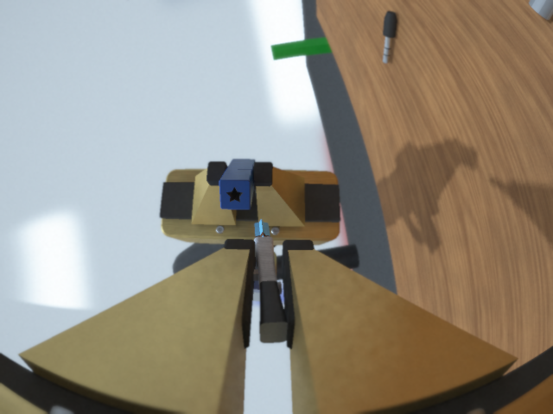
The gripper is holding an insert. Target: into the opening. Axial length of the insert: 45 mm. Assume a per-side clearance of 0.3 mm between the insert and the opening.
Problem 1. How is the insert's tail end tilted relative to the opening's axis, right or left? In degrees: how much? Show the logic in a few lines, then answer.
Tip at [261, 224]
30 mm back along its center line: [268, 284]
If it were straight, that would be at [257, 284]
The difference has a component of 10.5 px right
At about 4.2 px/mm, that's 10.5 / 4.2 = 2.5 mm
Its tail end leans asin(2.5 / 30) = 5° that way, so its tip points left
Answer: right, 5 deg
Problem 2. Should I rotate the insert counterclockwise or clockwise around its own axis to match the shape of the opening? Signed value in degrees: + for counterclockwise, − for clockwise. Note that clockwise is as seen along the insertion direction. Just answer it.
0
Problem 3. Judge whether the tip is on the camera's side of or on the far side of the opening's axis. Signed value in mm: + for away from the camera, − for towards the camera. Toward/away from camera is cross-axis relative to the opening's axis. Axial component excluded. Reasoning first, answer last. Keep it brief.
Tip at [261, 224], opening at [234, 195]
Gap along the axis ≈ 11.4 mm
Pushed straight in, it lands at [262, 210]
Its miss has a component of 9.6 px away from the camera
Scale that way ≈ 2.46 px/mm
Offset = 9.6 / 2.46 = 3.9 mm
Answer: 3.9
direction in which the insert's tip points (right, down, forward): [-0.10, -0.41, 0.91]
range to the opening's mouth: 9.6 cm
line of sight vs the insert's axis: 28 deg
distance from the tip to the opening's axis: 11.8 mm
